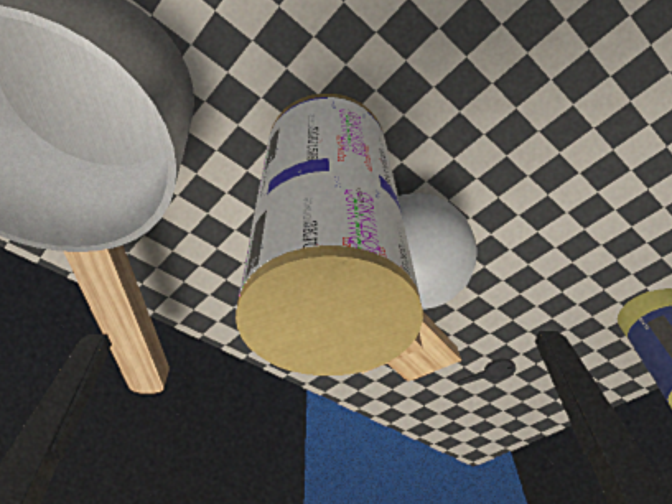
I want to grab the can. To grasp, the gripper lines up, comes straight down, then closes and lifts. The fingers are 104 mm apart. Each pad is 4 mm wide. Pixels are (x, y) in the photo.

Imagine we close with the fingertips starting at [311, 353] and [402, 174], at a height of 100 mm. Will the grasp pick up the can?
Yes
